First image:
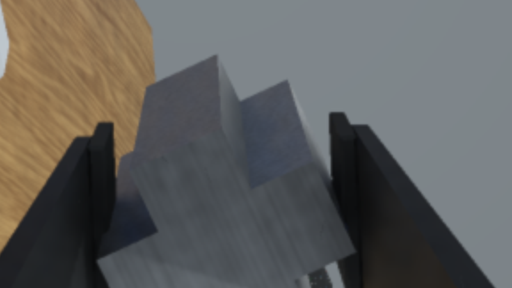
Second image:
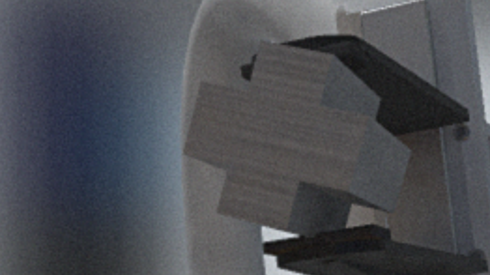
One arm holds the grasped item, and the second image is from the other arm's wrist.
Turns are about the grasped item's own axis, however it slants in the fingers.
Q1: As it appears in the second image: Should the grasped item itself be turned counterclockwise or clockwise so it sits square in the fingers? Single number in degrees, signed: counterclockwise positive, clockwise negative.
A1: 23

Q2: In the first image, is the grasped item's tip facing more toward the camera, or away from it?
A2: away

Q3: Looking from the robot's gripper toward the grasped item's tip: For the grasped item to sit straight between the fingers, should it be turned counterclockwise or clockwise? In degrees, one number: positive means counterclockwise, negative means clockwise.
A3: -23
